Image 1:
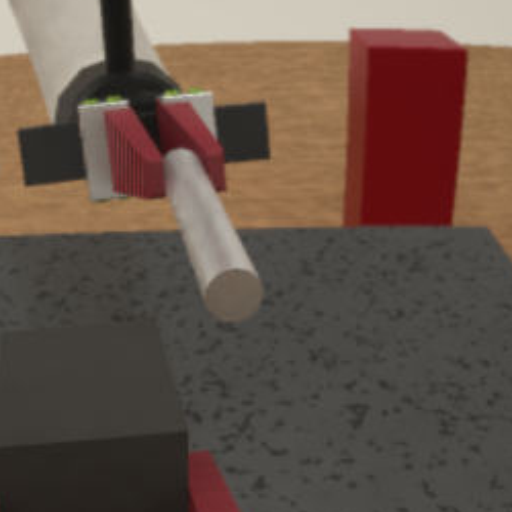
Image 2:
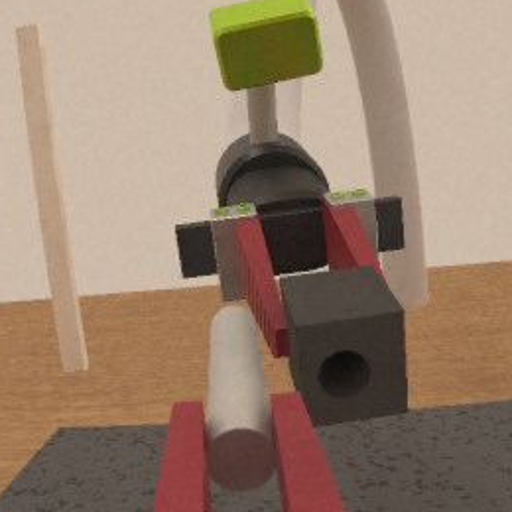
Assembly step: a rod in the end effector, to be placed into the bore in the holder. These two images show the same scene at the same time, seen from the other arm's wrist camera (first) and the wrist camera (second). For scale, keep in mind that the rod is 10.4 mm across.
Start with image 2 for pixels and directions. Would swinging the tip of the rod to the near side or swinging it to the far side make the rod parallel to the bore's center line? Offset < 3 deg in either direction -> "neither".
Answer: near side
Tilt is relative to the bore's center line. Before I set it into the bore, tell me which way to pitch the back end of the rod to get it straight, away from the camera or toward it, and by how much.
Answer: Away from the camera by 6°
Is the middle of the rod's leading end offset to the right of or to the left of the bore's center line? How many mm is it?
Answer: left, 22 mm
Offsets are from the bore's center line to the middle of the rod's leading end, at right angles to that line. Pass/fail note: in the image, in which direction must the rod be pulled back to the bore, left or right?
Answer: Right
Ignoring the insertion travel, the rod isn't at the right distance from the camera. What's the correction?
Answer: Move it farther from the camera.
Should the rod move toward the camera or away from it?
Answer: away
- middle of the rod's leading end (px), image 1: (234, 295)
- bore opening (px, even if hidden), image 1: (98, 397)
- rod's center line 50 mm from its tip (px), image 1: (191, 193)
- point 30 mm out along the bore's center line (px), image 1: (90, 327)
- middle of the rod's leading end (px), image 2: (233, 327)
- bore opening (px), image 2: (344, 374)
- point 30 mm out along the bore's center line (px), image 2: (370, 436)
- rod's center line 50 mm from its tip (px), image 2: (238, 413)
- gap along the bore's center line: 2 mm
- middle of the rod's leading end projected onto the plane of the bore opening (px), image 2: (233, 325)
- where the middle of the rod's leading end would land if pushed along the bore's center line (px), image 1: (236, 299)
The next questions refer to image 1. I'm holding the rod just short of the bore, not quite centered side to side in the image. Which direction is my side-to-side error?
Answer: Rightward.
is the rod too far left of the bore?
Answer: no
